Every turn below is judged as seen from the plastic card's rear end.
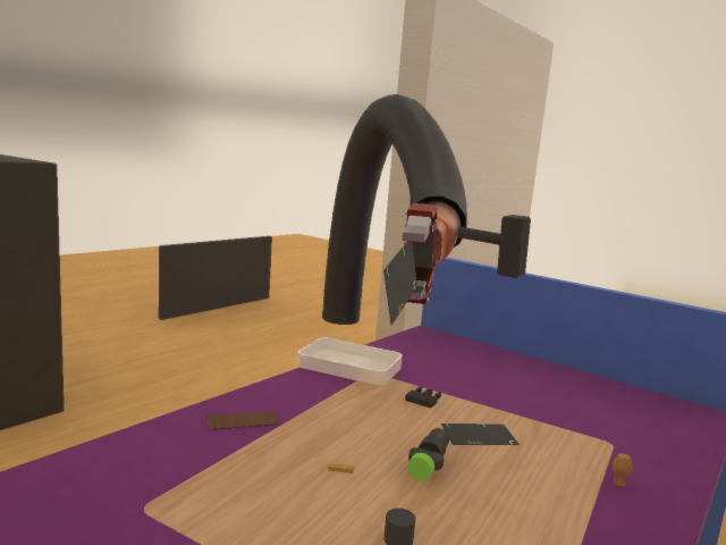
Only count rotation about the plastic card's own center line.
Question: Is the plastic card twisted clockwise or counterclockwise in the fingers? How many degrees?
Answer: Clockwise, 8 deg
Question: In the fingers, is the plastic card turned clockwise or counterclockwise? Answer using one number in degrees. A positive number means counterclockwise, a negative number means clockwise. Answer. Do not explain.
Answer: -8
